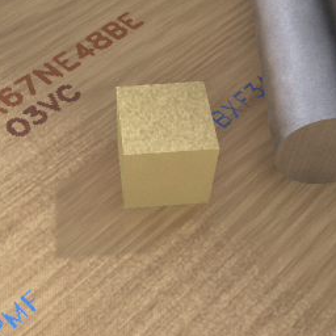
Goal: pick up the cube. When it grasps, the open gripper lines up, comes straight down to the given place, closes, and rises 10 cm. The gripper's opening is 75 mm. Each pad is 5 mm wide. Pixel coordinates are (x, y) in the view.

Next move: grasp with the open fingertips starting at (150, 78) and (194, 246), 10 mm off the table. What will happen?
It's held firmly, and lifts cleanly.
